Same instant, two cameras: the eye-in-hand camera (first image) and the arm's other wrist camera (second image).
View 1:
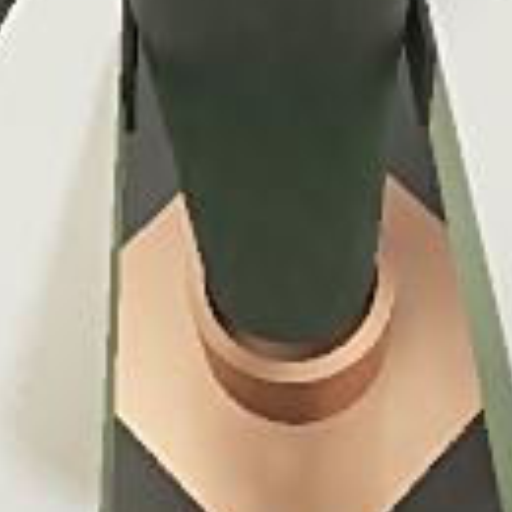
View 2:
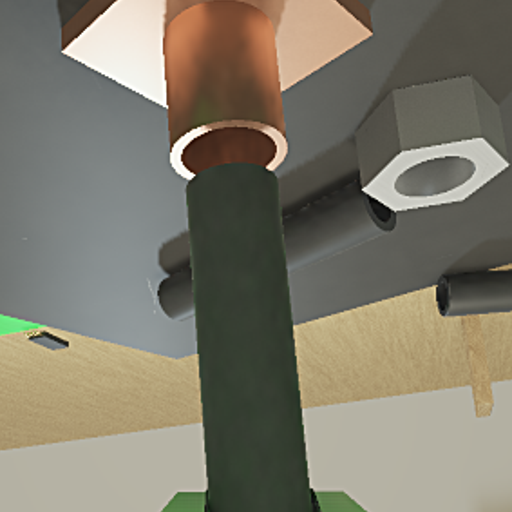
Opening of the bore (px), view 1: (290, 274)
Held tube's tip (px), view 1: (289, 256)
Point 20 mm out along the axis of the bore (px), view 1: (286, 229)
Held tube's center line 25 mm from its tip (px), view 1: (284, 196)
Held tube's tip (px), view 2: (231, 188)
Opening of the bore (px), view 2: (228, 155)
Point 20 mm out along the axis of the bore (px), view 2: (236, 233)
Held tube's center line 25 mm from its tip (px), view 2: (240, 288)
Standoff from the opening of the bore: 8.5 mm
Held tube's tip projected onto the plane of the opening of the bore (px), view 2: (228, 155)
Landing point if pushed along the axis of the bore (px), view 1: (290, 273)
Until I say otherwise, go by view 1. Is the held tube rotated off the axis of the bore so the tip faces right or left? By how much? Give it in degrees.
0°
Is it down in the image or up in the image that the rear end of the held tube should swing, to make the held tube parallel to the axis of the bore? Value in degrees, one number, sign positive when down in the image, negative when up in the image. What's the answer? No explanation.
0
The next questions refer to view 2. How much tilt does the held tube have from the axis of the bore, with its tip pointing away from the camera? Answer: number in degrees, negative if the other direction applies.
0
